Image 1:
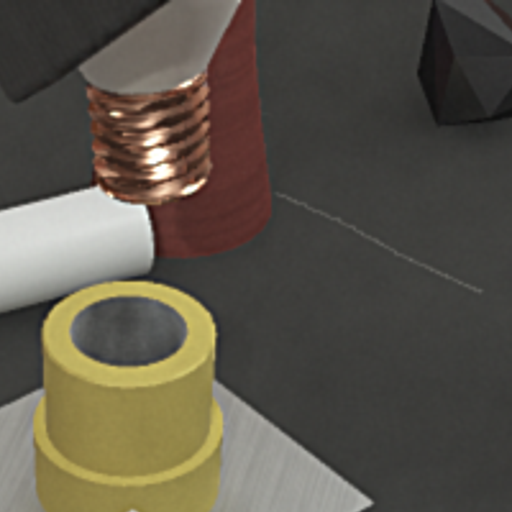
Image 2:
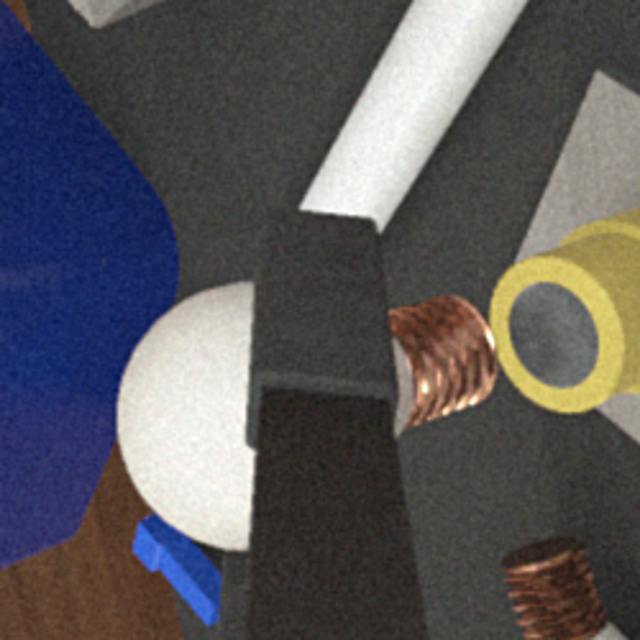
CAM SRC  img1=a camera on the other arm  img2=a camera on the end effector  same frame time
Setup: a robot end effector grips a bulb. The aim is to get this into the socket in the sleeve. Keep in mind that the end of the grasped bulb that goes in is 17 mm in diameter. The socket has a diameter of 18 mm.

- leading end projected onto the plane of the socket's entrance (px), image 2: [559, 308]
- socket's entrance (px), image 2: [552, 335]
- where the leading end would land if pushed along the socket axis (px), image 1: [150, 315]

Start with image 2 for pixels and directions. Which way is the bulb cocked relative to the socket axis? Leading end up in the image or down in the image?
down

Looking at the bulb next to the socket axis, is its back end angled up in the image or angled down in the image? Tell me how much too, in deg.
up, 3 deg

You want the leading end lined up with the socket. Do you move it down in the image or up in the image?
down

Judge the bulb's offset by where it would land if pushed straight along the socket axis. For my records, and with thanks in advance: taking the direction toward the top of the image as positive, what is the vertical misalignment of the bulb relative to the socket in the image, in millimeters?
+3.6 mm
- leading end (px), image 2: [460, 348]
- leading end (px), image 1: [153, 177]
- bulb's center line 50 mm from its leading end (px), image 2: [171, 441]
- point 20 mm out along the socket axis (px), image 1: [129, 217]
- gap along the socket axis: 24.1 mm
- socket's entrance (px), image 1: [128, 330]

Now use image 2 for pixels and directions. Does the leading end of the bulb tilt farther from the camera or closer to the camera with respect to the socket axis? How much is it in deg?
closer, 4 deg

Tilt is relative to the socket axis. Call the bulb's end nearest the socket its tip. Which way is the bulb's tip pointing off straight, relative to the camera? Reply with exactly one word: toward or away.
toward

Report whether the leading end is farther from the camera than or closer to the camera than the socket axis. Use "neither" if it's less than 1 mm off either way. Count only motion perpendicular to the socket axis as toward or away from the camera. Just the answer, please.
closer

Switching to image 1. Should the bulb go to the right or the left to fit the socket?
It should go to the left.
